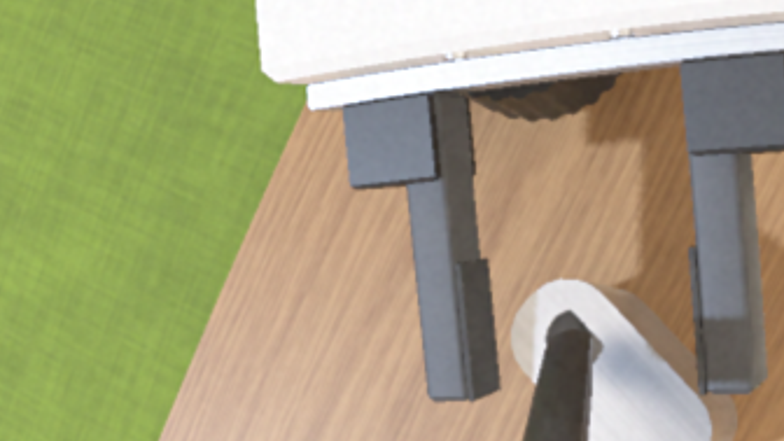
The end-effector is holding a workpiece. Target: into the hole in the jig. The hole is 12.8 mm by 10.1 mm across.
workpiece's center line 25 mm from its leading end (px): (569, 393)
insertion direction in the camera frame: [0.28, -0.10, 0.95]
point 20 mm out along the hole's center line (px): (549, 338)
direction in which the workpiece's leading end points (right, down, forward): [0.07, -0.34, 0.94]
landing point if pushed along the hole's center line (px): (597, 358)
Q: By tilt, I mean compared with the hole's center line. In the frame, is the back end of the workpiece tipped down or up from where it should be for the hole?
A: down
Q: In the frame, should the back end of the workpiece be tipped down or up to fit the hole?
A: up
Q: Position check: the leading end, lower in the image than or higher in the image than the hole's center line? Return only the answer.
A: lower
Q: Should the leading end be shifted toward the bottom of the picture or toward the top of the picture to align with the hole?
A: up
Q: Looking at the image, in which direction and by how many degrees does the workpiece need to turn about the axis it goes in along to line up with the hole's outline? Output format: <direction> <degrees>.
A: counterclockwise 43
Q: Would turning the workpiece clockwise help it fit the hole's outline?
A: No.
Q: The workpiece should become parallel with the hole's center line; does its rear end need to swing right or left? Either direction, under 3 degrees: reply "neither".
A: left
